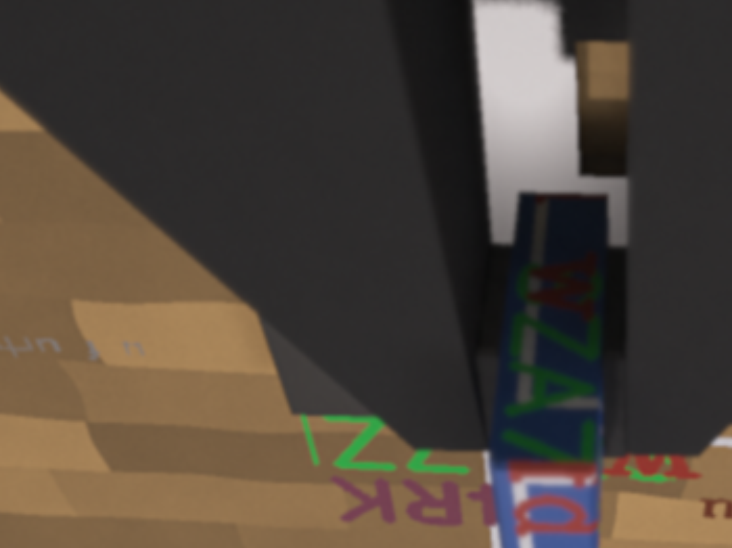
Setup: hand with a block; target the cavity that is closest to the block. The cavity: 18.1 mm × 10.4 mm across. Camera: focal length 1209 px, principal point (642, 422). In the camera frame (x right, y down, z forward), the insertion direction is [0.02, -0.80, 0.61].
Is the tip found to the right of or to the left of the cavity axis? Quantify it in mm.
5 mm left
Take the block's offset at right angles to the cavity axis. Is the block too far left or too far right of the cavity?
left
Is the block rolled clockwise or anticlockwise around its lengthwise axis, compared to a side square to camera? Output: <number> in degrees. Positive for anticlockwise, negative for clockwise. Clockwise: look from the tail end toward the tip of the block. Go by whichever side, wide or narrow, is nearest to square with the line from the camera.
4.9
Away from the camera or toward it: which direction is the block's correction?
Toward the camera.
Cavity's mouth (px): (624, 114)
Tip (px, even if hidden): (566, 250)
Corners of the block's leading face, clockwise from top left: (525, 192), (603, 193), (604, 303), (533, 302)
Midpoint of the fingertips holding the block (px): (561, 402)
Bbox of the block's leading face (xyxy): [525, 192, 604, 303]
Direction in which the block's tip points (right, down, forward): [0.02, -0.80, 0.61]
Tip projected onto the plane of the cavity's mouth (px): (576, 115)
